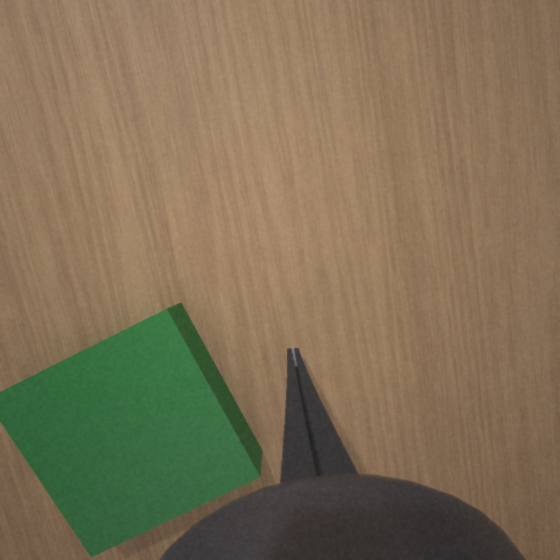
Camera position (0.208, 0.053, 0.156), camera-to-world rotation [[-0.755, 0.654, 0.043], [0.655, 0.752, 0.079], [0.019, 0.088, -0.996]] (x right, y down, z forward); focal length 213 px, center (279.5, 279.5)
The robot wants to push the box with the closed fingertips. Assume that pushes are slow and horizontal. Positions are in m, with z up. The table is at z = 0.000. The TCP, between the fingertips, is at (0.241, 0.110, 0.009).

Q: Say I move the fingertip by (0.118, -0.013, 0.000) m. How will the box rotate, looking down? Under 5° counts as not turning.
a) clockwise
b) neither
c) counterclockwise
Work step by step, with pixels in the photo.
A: The push goes from (292, 352) to (159, 442).
In the photo, it goes mostly left.
The center of mass is at (137, 427).
The push's line passes below the center of mass.
Pushing left, below the center of mass, turns it clockwise.
Answer: a
